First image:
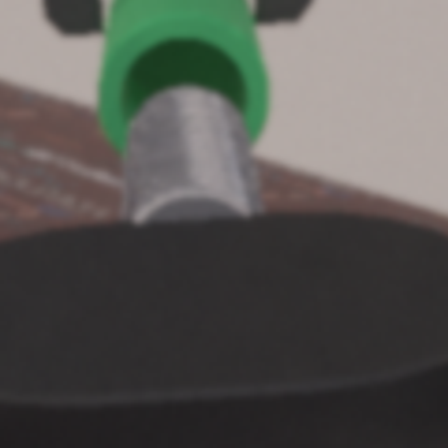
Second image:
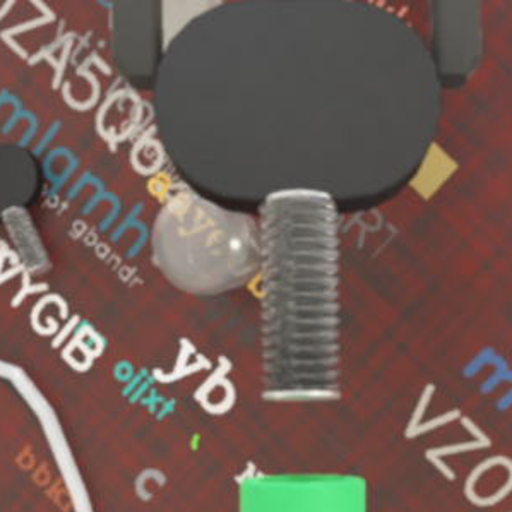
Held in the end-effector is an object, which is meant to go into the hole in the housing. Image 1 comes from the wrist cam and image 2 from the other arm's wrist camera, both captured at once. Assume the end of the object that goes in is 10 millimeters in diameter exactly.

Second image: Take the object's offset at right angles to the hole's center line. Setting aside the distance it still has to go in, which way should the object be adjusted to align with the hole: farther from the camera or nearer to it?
Nearer

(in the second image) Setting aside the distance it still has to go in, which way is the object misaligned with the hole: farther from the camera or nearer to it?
Farther

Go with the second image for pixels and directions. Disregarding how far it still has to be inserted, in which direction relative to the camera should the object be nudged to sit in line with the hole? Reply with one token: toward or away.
toward
